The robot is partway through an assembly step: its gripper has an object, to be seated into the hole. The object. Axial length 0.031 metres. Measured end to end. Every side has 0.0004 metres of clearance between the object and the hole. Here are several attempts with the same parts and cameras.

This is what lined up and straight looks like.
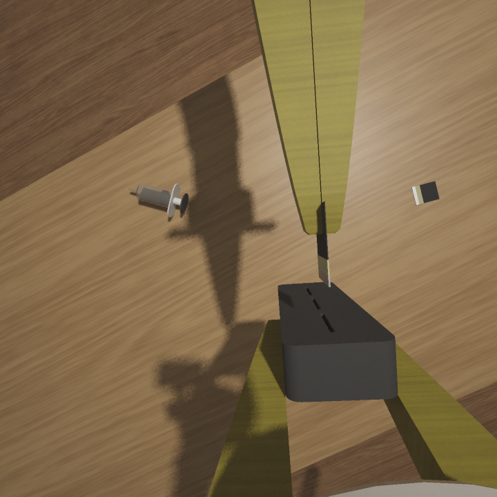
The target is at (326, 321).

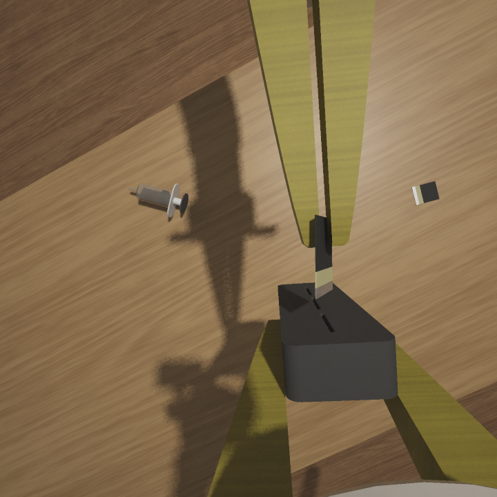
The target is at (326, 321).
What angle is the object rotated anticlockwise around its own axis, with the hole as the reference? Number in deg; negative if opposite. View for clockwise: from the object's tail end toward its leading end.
-23.6
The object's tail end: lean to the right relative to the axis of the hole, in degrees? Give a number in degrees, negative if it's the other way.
3.0
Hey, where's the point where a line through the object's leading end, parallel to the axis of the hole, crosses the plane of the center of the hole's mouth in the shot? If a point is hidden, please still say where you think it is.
(326, 321)

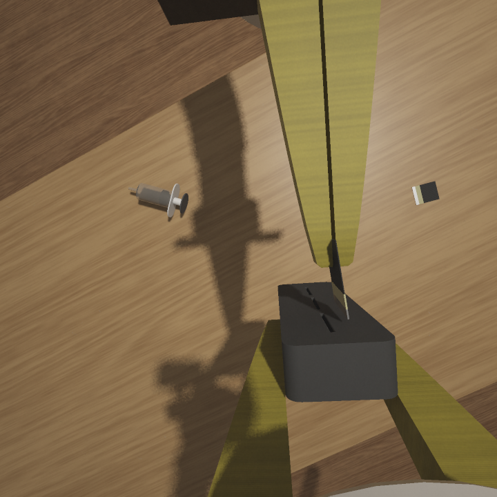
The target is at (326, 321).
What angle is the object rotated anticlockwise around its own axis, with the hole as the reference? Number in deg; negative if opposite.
0.0
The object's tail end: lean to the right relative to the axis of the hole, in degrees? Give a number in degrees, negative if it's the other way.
-5.6
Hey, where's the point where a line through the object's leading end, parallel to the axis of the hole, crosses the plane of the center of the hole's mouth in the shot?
(341, 316)

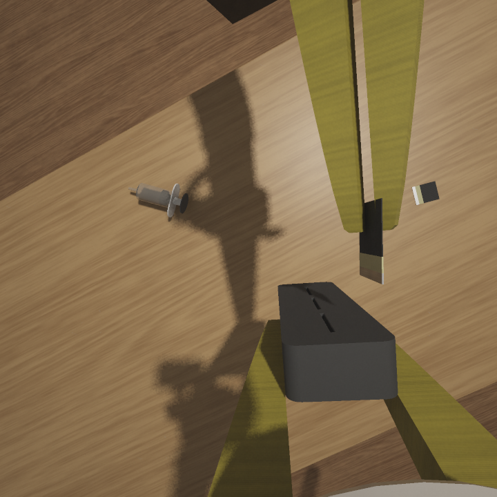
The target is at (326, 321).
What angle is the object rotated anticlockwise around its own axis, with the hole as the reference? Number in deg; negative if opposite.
2.7
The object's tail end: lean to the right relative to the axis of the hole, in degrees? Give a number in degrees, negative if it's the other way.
2.0
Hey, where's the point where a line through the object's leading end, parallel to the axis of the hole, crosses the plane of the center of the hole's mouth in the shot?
(372, 318)

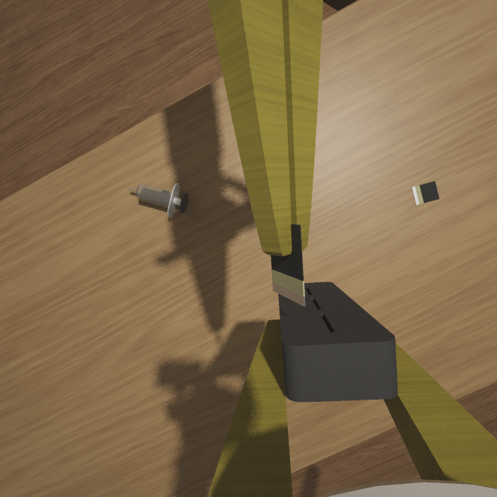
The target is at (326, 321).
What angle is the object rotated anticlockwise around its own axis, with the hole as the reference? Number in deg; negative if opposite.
27.9
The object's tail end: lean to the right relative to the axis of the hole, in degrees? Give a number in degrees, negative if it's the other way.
0.5
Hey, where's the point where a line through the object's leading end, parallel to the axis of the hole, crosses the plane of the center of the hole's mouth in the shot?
(289, 322)
